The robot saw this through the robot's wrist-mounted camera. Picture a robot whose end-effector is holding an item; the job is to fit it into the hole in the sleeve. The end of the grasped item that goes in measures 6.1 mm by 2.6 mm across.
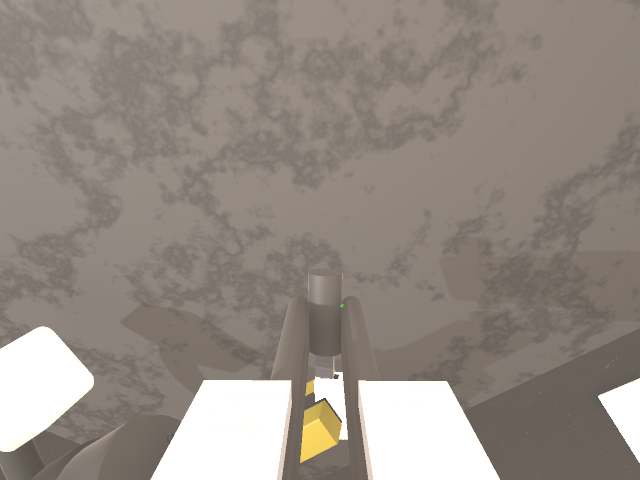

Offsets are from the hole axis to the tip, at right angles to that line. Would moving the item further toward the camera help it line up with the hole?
No

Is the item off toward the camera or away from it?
toward

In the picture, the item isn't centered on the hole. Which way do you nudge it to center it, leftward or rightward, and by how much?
Rightward, 1.6 mm

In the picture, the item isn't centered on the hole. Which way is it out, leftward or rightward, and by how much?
Leftward, 1.6 mm

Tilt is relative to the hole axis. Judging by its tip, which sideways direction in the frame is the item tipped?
Left

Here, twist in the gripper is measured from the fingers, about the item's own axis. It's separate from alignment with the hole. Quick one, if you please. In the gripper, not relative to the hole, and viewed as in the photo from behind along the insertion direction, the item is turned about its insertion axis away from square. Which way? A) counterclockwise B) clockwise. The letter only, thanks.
B

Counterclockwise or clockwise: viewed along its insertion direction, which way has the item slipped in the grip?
It has slipped clockwise in the grip.
